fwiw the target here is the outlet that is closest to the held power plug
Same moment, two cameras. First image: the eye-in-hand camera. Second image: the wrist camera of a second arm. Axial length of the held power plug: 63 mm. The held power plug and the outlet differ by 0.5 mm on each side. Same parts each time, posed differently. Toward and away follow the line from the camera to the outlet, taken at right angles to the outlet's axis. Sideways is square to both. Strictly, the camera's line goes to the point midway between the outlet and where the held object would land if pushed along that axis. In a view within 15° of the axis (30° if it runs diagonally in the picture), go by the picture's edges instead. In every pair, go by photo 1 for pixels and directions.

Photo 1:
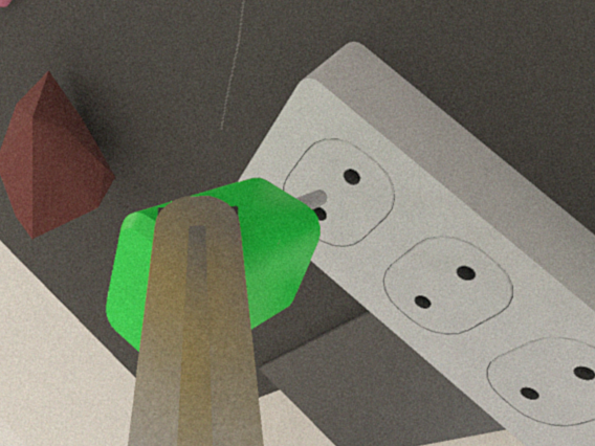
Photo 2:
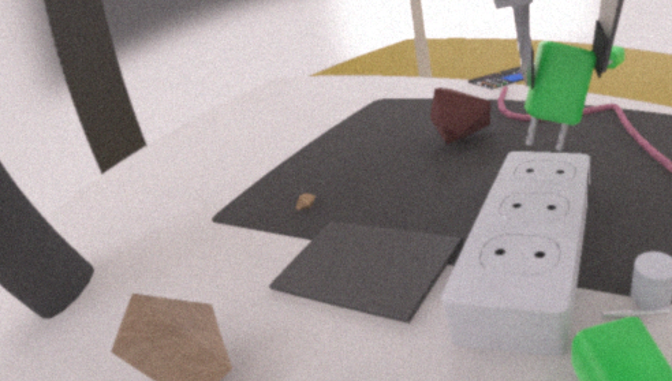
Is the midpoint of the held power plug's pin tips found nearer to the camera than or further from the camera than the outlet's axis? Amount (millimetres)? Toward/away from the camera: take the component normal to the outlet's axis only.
Further, 0.1 mm

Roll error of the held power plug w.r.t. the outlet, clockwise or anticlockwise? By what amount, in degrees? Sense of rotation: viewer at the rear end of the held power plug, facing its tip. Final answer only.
Anticlockwise, 19°

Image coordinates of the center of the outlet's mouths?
[334, 196]

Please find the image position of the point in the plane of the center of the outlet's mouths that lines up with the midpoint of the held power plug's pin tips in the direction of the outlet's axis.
[334, 196]

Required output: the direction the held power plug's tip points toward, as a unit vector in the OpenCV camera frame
[0.64, -0.29, 0.71]

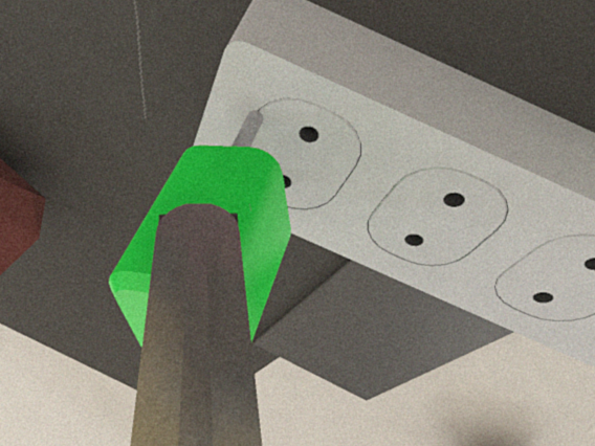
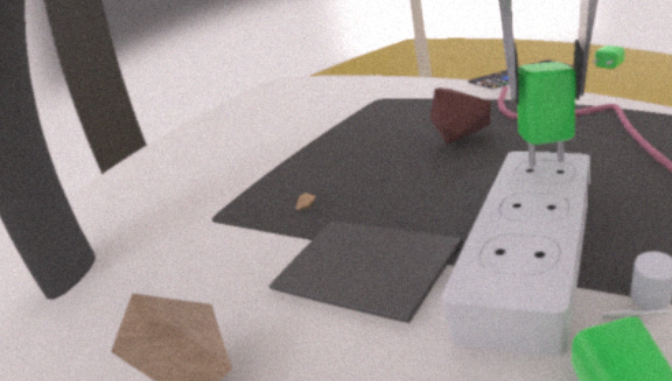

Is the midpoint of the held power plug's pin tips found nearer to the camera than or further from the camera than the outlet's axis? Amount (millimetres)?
Nearer, 0.4 mm

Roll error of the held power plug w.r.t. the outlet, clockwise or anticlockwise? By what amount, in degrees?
Anticlockwise, 29°

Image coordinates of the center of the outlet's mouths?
[295, 159]

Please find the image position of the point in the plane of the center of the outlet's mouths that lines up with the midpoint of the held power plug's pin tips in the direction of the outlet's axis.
[262, 145]

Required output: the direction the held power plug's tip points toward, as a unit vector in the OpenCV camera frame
[0.33, -0.74, 0.59]
